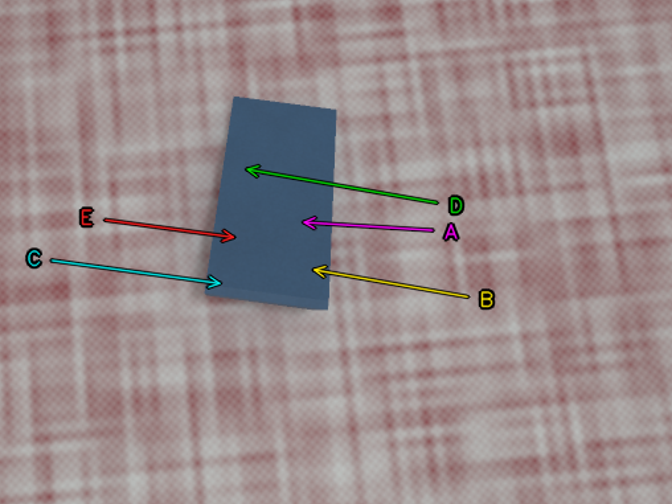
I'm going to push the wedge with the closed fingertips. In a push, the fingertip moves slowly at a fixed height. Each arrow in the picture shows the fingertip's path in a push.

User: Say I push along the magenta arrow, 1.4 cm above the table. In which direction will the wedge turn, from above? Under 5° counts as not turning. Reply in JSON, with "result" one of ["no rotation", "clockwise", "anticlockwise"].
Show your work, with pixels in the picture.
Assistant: The push goes from (432, 230) to (304, 222).
In the picture, it goes mostly left.
The center of mass is at (271, 224).
The push's line passes through the center of mass.
Pushing left, through the center of mass, slides it with almost no turn.
Answer: {"result": "no rotation"}
